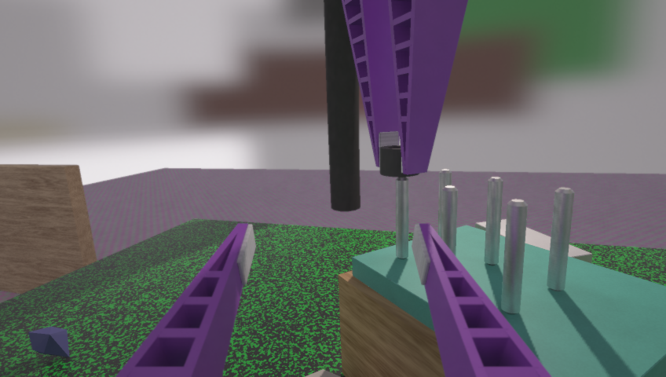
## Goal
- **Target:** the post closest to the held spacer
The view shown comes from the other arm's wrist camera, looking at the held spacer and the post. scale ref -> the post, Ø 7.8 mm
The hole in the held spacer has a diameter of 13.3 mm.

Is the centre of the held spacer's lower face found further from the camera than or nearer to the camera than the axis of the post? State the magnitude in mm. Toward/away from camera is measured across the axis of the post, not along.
Unclear from this view: somewhere between 15.0 mm nearer and 1.0 mm nearer. I'd look again from closer, or from another side.
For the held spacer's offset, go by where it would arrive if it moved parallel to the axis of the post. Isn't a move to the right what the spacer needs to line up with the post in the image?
Yes
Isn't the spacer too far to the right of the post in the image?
No
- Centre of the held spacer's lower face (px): [399, 173]
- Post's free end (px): [402, 176]
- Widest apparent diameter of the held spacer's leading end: 40 px
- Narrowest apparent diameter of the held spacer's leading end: 7 px
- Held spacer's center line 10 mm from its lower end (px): [399, 156]
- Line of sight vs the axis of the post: 79°
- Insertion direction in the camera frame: [0.04, 0.98, 0.20]
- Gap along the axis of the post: 2.6 mm
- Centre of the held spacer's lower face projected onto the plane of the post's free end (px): [399, 177]
